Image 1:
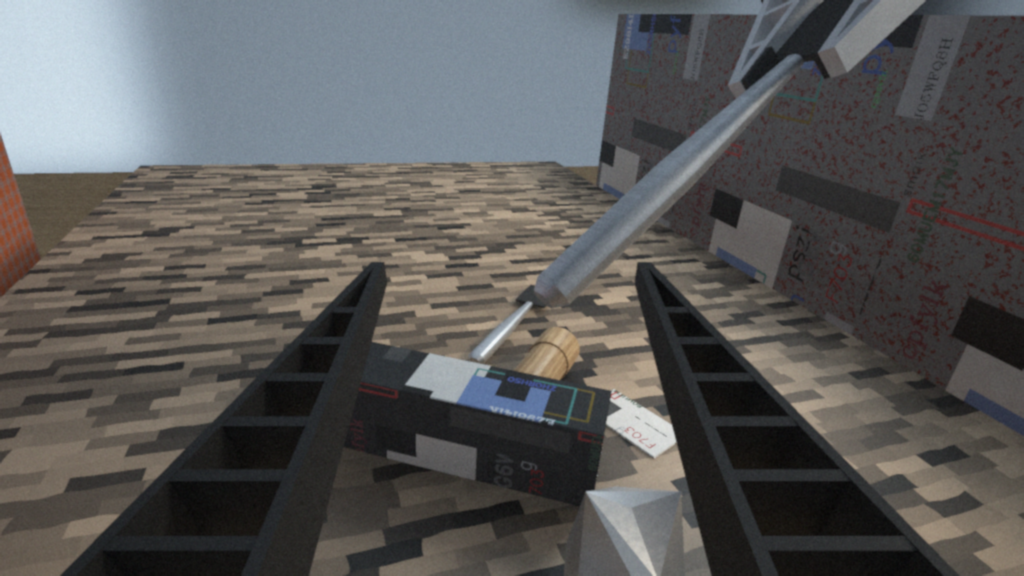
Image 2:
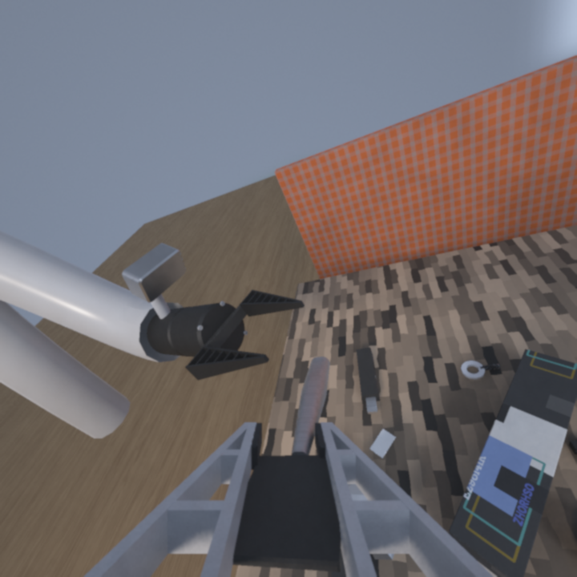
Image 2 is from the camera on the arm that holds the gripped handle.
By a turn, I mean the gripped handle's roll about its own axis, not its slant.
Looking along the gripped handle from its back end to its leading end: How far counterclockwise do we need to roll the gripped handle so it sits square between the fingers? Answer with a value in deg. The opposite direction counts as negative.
-7
